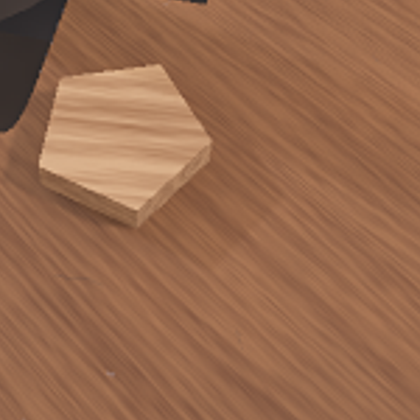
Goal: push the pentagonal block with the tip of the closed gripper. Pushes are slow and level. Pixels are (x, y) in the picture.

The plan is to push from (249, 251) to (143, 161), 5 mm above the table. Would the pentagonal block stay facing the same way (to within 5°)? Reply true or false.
true
